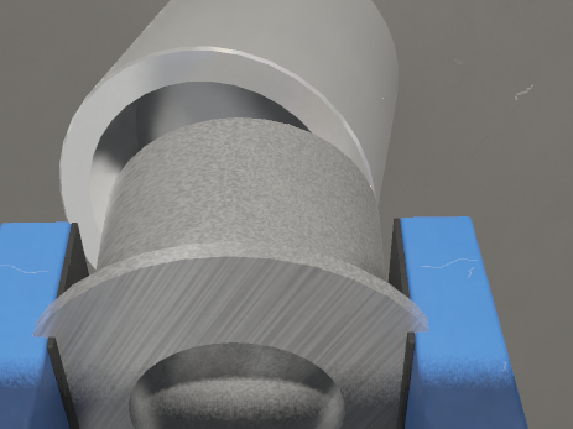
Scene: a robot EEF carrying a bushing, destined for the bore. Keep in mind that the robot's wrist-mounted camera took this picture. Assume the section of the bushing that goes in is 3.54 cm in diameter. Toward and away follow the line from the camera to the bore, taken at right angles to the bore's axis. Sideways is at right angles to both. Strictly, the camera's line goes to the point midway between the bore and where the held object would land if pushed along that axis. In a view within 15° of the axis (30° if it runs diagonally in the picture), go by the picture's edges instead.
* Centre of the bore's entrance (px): (214, 205)
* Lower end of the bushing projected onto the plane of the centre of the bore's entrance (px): (258, 191)
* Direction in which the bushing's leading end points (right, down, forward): [-0.01, -0.74, 0.68]
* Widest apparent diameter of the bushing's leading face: 273 px
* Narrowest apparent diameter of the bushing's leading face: 203 px
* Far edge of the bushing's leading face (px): (199, 315)

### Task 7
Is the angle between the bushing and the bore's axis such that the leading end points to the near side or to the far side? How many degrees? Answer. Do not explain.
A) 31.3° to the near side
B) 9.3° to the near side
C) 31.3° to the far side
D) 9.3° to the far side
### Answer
B

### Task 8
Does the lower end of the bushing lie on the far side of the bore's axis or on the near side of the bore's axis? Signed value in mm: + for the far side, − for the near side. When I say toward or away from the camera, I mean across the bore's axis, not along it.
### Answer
-5.0

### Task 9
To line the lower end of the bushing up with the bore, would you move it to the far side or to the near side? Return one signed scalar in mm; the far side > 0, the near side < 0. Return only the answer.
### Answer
5.0
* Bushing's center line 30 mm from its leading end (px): (237, 413)
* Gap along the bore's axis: 11.4 mm
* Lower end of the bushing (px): (243, 229)
